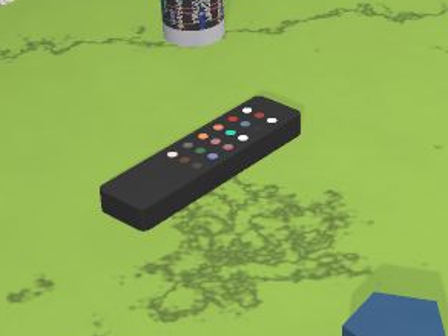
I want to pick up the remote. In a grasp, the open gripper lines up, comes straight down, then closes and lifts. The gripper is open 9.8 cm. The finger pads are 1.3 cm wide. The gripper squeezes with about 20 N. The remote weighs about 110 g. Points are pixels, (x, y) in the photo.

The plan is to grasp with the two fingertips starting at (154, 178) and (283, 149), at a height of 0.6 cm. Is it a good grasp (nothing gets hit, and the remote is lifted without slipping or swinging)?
No.
